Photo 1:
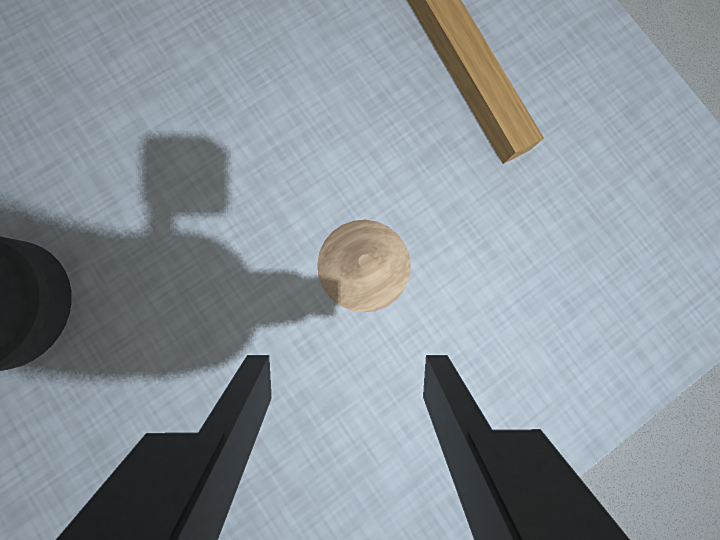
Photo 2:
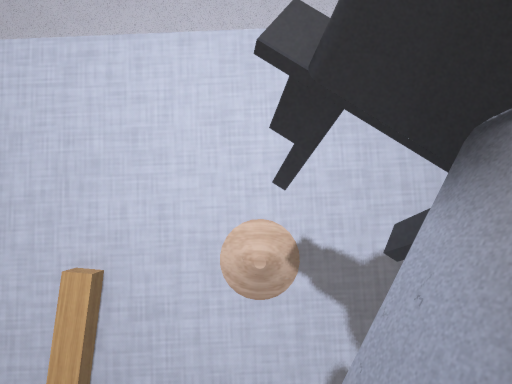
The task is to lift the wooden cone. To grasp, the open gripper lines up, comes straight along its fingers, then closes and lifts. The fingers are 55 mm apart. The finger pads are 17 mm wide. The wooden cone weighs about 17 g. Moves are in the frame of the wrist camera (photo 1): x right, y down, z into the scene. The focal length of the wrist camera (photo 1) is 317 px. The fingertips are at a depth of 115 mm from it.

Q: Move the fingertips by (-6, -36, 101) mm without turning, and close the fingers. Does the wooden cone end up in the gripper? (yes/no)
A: no

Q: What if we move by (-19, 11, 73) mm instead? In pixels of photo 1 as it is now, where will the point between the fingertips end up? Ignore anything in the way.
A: (320, 352)

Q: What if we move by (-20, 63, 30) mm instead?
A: (305, 491)
